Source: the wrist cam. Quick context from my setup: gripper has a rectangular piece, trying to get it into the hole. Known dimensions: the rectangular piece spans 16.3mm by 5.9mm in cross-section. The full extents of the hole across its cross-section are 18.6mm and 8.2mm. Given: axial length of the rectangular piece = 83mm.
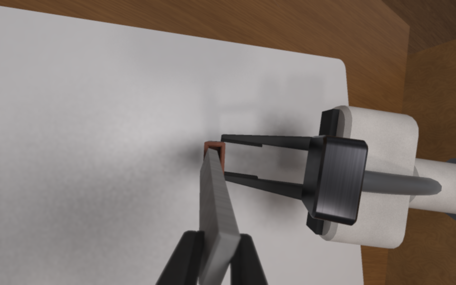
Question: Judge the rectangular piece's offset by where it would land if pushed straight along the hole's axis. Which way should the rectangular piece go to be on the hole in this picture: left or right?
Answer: right
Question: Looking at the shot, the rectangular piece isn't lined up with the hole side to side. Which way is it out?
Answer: Left
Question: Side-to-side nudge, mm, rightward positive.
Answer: 3.5 mm
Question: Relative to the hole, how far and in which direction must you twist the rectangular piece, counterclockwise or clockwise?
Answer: Twist it 16° counterclockwise.
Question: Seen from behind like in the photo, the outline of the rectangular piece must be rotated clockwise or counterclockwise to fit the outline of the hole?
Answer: counterclockwise
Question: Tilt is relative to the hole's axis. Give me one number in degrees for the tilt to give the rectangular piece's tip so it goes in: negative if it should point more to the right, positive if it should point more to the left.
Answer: -5°
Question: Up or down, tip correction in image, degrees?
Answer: Down 12°
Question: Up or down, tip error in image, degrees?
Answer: Up 12°
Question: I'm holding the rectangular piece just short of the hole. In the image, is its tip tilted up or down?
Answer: Up
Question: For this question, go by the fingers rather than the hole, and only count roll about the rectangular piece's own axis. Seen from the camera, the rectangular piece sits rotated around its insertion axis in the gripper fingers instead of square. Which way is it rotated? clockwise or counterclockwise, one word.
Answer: clockwise
